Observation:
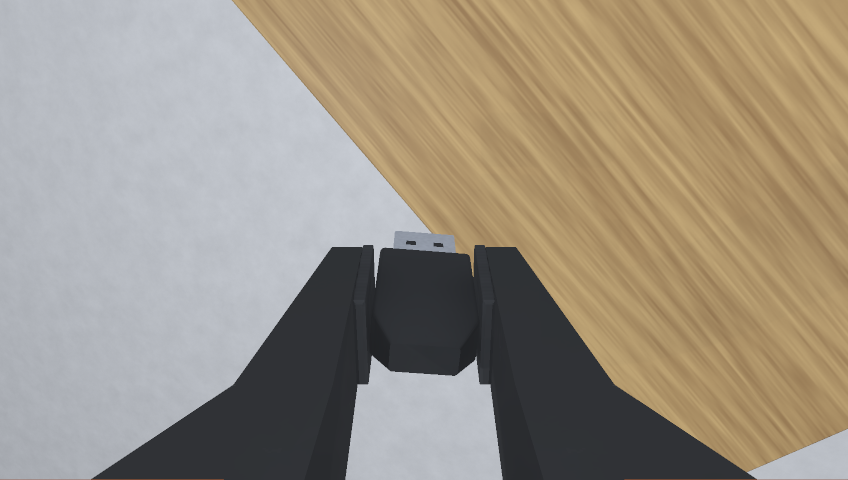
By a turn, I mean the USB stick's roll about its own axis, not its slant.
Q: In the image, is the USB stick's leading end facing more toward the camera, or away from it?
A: Away
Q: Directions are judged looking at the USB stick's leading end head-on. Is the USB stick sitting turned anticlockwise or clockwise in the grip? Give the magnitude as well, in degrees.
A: Anticlockwise, 5°
